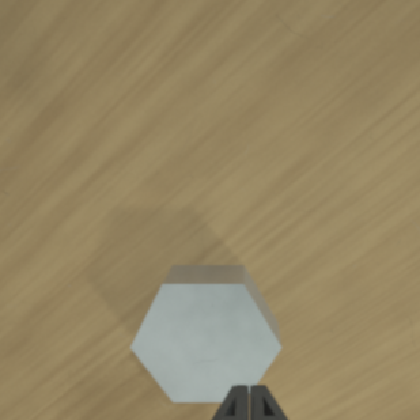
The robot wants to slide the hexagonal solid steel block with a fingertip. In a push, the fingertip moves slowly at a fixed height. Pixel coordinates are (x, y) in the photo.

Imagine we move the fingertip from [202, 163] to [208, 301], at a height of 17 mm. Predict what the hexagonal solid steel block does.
It slides along with almost no turn.
